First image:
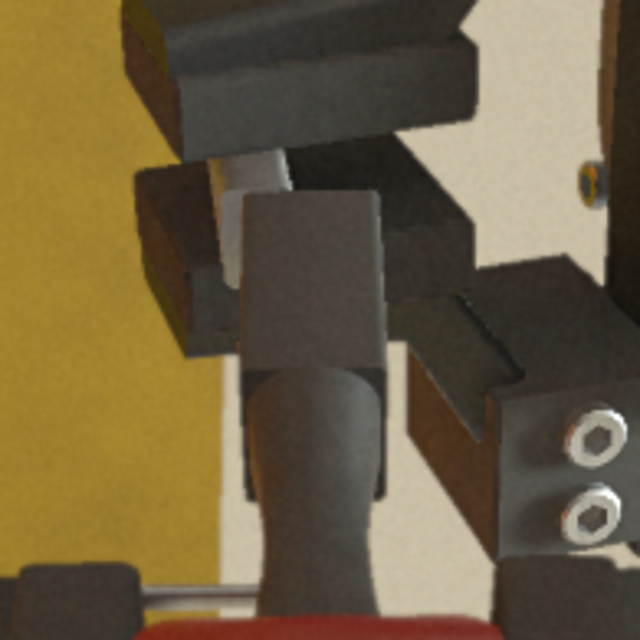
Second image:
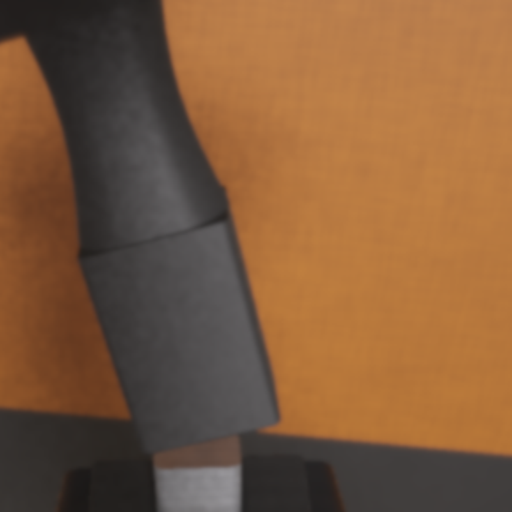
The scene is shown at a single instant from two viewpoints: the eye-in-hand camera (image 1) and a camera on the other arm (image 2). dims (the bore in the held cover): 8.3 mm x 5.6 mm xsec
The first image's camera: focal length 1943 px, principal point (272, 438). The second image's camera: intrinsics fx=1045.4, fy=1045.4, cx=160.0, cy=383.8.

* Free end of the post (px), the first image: (258, 238)
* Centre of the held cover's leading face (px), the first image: (311, 256)
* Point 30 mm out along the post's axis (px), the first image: (298, 448)
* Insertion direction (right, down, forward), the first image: [-0.09, -0.52, 0.85]
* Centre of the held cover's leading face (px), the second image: (210, 414)
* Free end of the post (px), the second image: (197, 450)
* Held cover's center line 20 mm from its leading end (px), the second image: (148, 202)
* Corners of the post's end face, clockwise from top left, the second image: (154, 435), (238, 432), (241, 467), (153, 469)
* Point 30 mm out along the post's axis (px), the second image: (186, 143)
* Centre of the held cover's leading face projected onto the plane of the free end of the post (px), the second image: (212, 472)
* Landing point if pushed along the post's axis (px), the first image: (302, 218)
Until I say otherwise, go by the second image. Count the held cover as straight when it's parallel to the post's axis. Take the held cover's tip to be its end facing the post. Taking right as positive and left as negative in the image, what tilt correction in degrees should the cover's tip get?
-13°
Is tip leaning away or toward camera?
toward
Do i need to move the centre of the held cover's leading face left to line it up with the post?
Yes
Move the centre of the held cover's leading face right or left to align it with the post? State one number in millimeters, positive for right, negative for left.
-1.3
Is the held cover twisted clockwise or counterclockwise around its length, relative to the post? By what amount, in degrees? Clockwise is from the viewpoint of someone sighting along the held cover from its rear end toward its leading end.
0 degrees
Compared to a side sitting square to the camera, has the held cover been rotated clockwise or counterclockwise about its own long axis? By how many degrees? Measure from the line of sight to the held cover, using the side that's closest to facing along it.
7 degrees clockwise
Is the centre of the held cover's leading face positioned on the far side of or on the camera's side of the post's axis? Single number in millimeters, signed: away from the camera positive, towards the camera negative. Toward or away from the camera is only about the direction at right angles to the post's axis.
-3.3
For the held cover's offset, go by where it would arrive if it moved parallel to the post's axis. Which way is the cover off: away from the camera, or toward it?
toward
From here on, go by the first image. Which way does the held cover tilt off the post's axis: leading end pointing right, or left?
Right
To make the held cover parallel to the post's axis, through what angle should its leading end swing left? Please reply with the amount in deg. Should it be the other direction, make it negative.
+8
